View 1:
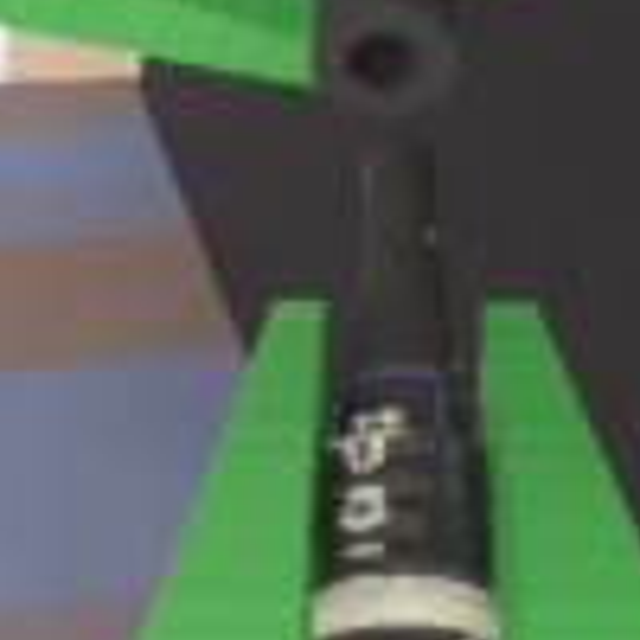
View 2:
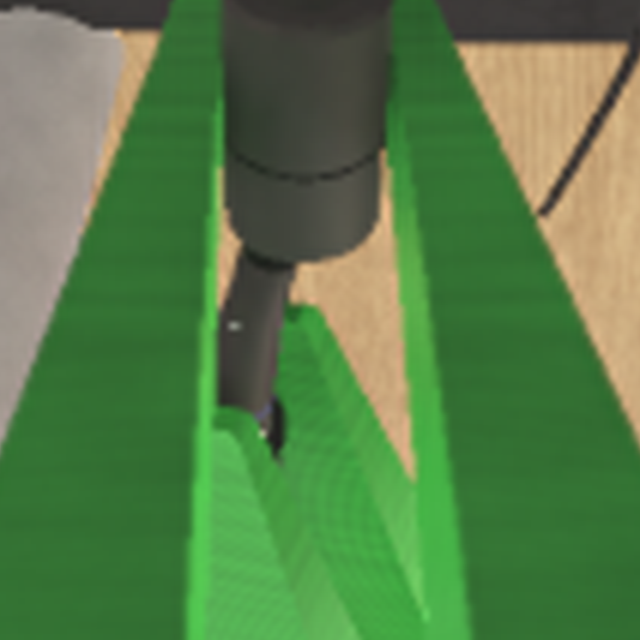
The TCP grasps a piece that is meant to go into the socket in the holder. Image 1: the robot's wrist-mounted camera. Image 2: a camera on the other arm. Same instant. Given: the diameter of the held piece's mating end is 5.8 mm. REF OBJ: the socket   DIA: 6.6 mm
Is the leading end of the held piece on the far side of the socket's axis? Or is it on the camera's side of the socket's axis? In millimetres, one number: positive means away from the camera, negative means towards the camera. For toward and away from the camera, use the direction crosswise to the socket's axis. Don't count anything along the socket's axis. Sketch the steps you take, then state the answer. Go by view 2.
View 2: leading end at [271, 249], socket at [302, 207]
View 1: leading end at [402, 155], socket at [383, 63]
Let g be the gap along the axis, d the offset away from view 2's camera, and s the offset to the right in view 2
s ≈ -2.8 mm
In view 2 it looks 3.9 mm out along the axis: 0.71 g - 0.7 d - 0.01 s = 3.9
In view 1 it looks 8.2 mm out along the axis: 0.64 g + 0.31 d - 0.71 s = 8.2
Solving: g = 8.3 mm, d = 2.9 mm
Answer: 2.9
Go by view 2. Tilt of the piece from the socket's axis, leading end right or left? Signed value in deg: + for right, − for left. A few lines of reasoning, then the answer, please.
Leading end at [271, 249]
20 mm back along its center line: [235, 368]
If it were straight, that would be at [271, 380]
The difference has a component of 36.5 px left
At about 9.88 px/mm, that's 36.5 / 9.88 = 3.7 mm
Its back end leans asin(3.7 / 20) = 11° that way, so its leading end points right
Answer: 11
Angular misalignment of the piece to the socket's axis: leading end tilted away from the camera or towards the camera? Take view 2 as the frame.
Towards
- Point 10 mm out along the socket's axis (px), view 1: [384, 137]
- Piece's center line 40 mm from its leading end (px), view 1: [403, 591]
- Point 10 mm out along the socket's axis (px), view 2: [301, 283]
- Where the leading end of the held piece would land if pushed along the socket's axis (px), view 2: [271, 185]
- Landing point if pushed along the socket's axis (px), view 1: [401, 93]
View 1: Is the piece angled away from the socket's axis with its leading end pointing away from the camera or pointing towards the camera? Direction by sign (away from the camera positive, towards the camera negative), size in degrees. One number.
-11
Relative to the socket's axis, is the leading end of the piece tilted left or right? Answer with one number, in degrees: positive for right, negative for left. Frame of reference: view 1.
1
